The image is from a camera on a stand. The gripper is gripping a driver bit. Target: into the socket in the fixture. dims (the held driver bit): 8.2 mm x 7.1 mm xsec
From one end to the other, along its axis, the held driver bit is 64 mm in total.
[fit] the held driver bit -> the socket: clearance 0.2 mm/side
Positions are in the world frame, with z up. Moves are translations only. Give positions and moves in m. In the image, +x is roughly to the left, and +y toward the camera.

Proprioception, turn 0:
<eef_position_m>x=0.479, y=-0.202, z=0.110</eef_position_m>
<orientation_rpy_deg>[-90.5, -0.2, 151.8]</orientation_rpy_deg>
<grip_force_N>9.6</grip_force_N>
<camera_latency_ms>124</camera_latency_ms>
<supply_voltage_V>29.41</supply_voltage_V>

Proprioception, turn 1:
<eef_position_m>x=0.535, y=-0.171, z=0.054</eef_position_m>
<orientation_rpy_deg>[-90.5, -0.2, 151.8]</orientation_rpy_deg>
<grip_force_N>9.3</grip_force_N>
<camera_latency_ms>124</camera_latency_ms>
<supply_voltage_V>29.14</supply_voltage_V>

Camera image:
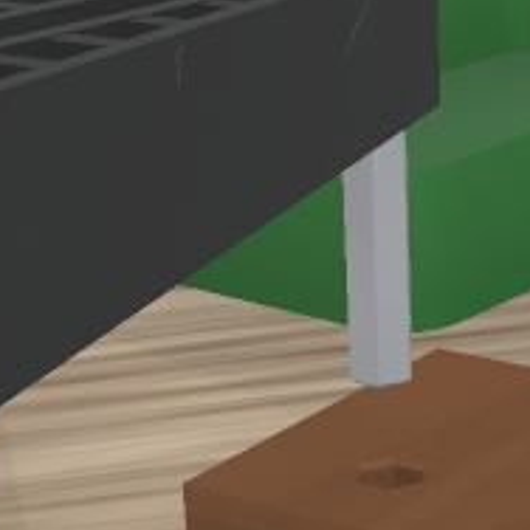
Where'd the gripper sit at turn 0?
x=0.479, y=-0.202, z=0.110

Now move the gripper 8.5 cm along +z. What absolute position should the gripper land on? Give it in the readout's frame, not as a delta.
x=0.535, y=-0.171, z=0.139
